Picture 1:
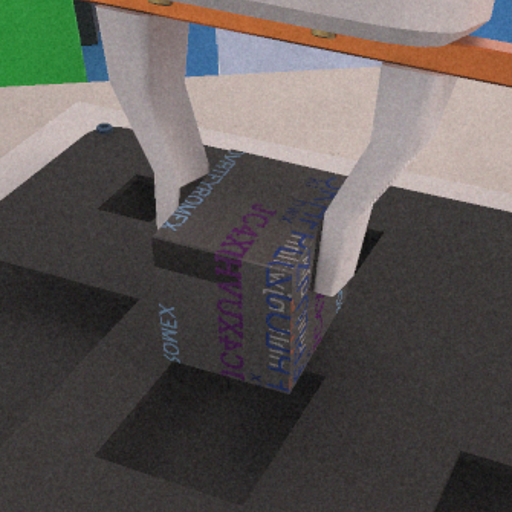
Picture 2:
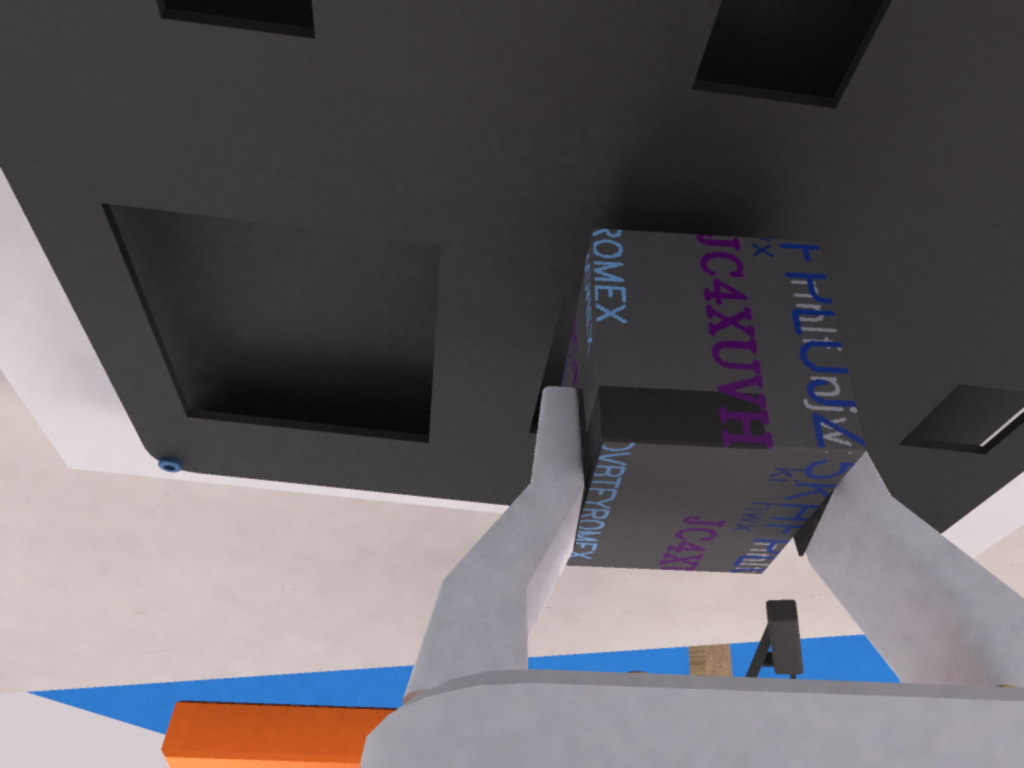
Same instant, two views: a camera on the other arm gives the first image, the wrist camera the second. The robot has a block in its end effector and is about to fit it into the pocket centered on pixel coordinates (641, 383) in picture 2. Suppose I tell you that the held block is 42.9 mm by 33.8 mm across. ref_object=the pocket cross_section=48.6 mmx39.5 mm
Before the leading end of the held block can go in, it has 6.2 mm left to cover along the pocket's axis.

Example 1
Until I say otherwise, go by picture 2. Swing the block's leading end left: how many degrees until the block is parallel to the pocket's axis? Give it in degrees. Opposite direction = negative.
-2

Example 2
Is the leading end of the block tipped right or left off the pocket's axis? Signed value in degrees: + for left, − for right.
2

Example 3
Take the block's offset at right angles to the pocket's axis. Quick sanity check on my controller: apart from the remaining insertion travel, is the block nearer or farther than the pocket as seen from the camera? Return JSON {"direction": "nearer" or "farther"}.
{"direction": "nearer"}

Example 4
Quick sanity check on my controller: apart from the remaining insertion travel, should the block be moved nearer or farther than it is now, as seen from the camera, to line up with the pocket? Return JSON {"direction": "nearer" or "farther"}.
{"direction": "farther"}

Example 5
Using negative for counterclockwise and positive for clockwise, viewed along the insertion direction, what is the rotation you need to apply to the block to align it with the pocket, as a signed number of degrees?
+3°

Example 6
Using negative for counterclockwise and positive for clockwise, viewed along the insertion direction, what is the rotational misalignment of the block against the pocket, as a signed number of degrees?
-3°
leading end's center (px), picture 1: (259, 327)
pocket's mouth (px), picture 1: (215, 414)
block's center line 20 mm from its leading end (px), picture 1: (259, 263)
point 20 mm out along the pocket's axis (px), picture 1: (208, 351)
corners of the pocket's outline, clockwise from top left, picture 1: (192, 338), (326, 376), (242, 506), (93, 456)
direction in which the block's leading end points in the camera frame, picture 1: [-0.04, 0.67, 0.74]
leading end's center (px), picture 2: (674, 320)
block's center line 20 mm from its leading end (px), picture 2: (684, 422)
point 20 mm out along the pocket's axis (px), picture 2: (643, 472)
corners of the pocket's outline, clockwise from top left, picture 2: (563, 296), (781, 322), (701, 451), (528, 432)
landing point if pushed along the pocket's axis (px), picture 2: (672, 292)
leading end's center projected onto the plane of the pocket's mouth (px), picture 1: (260, 345)
